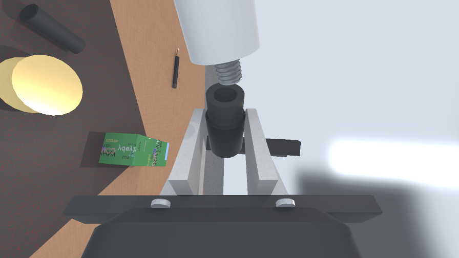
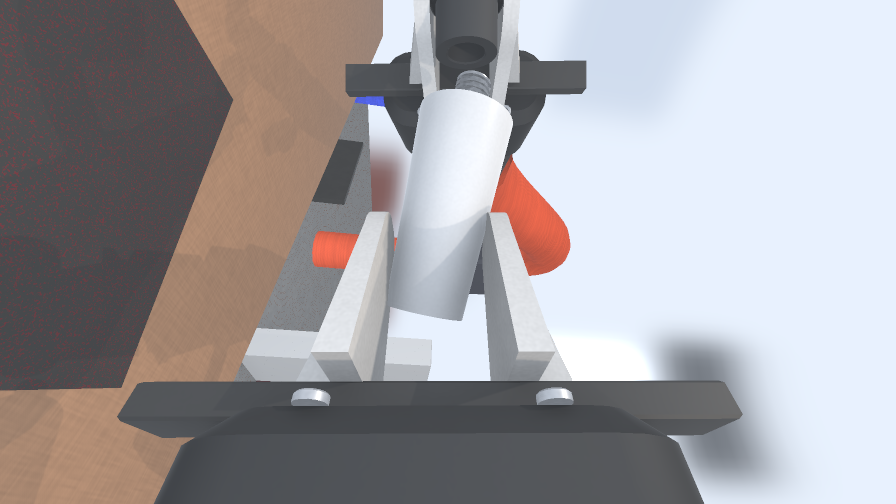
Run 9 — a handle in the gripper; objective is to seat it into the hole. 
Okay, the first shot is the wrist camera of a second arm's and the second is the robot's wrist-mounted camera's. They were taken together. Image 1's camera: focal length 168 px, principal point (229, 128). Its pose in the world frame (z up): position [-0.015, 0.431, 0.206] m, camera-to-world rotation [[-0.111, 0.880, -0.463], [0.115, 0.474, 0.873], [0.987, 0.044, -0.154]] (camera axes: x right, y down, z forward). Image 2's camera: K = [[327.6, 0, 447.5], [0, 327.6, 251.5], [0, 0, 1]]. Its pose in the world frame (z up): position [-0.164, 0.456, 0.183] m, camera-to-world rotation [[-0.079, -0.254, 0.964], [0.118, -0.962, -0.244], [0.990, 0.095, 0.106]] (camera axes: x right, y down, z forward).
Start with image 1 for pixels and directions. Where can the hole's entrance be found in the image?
(225, 93)

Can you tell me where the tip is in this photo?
(230, 80)

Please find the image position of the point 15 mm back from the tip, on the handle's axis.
(222, 40)

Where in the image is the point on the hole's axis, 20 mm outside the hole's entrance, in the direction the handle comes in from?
(224, 48)

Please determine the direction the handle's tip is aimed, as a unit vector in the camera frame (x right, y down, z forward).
[0.19, 0.75, 0.63]

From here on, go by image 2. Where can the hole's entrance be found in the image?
(466, 54)

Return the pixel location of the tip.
(474, 81)

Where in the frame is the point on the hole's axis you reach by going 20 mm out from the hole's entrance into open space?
(465, 127)

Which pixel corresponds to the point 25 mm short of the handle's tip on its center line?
(456, 165)

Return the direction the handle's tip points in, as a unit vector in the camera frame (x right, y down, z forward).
[0.21, -0.97, 0.12]

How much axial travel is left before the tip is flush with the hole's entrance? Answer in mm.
7 mm

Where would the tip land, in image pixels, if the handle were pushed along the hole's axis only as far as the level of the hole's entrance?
(474, 54)

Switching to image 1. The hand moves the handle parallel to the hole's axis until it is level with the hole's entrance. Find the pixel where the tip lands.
(230, 94)

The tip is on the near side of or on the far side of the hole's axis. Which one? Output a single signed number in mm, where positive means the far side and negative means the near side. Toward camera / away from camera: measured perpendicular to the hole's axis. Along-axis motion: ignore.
0

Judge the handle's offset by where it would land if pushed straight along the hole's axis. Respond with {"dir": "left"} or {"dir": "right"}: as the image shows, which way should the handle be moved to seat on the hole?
{"dir": "left"}

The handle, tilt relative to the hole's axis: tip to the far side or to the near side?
Near side

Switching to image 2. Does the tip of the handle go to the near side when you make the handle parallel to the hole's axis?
Yes

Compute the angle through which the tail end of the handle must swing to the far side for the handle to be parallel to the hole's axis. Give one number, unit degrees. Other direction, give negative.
12
